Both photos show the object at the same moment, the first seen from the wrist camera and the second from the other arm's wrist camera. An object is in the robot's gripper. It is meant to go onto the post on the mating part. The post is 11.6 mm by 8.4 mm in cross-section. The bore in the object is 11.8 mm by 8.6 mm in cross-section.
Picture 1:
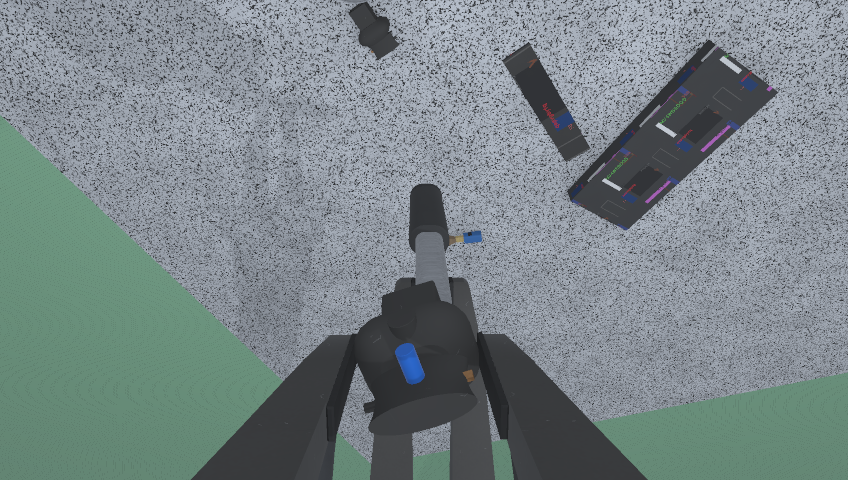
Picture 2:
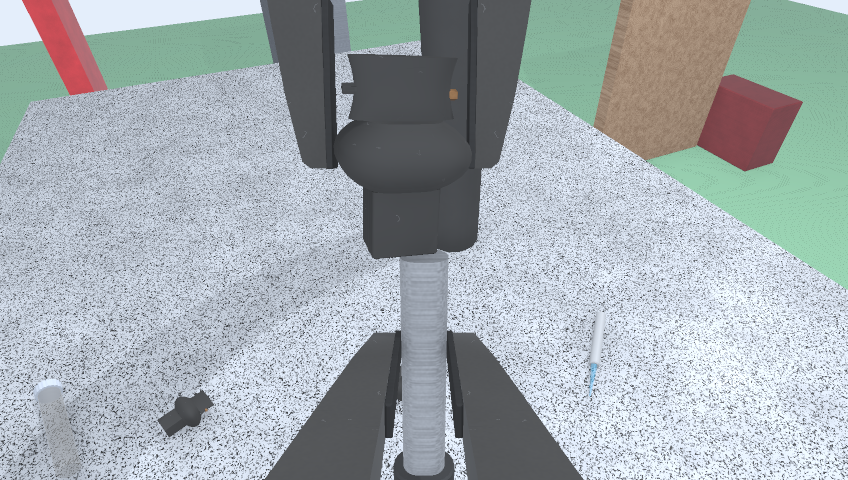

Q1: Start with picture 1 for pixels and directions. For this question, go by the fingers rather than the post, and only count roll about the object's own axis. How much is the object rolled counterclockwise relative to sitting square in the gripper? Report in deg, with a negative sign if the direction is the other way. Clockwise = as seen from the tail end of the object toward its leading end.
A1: 17
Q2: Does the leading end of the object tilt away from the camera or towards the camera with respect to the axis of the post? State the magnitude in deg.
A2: 3° towards
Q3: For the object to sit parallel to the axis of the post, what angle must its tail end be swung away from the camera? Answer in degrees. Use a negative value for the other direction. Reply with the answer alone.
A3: -3
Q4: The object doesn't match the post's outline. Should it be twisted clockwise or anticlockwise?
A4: clockwise
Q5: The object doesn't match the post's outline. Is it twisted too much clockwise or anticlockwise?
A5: anticlockwise
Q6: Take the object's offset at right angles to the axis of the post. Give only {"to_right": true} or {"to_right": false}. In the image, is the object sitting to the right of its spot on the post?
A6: {"to_right": false}
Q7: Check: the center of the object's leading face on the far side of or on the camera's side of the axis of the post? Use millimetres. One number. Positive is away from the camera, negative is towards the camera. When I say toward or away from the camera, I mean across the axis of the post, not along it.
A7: -4.9
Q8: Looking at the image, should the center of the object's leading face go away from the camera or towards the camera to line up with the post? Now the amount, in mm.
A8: 4.9 mm away
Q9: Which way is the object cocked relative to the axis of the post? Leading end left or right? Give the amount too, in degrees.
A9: 2° left
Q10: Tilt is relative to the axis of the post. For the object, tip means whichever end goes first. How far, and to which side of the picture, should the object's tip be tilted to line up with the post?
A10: 2° to the right
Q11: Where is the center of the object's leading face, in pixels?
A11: [413, 305]
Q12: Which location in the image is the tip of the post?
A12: [434, 317]
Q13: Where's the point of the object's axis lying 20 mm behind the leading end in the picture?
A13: [417, 346]
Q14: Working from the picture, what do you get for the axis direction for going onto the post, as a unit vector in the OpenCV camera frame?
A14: [-0.02, -0.36, 0.93]
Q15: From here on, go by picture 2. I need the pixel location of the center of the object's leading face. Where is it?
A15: [399, 246]
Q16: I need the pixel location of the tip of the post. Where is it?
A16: [424, 256]
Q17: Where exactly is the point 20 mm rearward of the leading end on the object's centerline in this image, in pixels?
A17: [401, 166]
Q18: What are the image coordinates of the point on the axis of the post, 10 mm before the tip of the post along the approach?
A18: [424, 215]
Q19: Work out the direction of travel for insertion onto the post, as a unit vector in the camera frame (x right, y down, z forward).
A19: [0.00, 0.94, 0.34]
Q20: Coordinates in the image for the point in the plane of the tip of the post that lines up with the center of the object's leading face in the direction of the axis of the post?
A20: [399, 248]
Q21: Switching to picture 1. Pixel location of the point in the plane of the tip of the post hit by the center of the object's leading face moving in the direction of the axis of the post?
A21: [413, 303]
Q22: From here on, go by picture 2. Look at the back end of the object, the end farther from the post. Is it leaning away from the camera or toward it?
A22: Toward it
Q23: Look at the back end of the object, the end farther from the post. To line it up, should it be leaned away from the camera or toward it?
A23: Away
